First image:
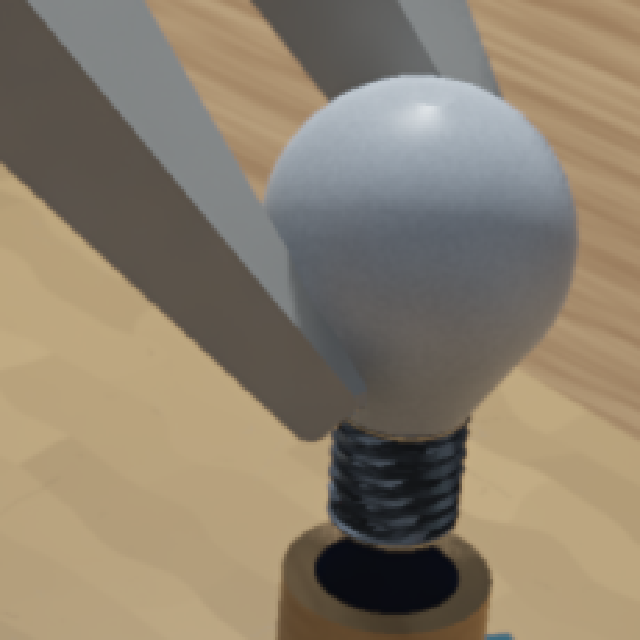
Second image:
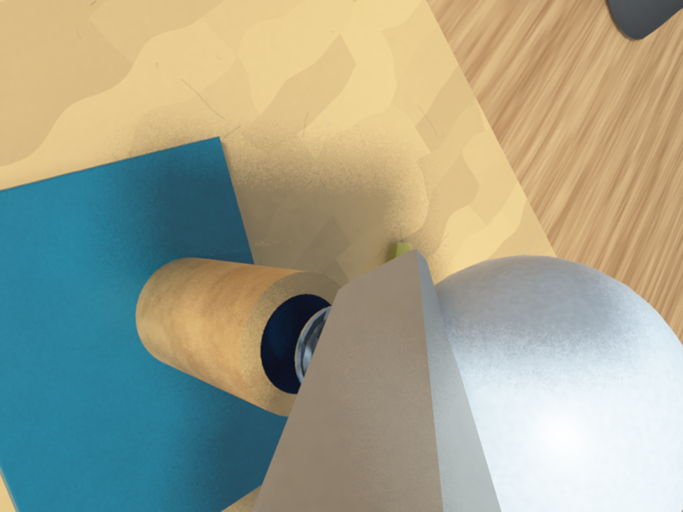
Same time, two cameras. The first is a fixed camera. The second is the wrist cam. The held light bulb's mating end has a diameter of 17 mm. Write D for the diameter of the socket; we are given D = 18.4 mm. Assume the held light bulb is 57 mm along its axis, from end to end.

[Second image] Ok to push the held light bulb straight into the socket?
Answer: Yes. It's lined up and straight, so slide it straight in.
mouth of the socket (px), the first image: (387, 573)
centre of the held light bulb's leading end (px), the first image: (392, 515)
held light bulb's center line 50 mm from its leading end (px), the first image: (426, 153)
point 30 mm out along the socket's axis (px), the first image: (406, 366)
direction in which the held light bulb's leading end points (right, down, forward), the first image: [-0.08, 0.80, 0.60]
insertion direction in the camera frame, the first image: [-0.08, 0.80, 0.59]
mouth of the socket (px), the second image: (303, 344)
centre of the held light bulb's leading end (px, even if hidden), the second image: (332, 352)
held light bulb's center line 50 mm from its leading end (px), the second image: (616, 432)
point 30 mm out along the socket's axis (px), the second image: (424, 377)
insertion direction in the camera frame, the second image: [-0.63, -0.05, 0.77]
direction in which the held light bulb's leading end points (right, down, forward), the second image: [-0.63, -0.05, 0.77]
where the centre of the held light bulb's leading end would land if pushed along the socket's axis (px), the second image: (303, 344)
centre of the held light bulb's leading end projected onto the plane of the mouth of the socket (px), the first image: (386, 573)
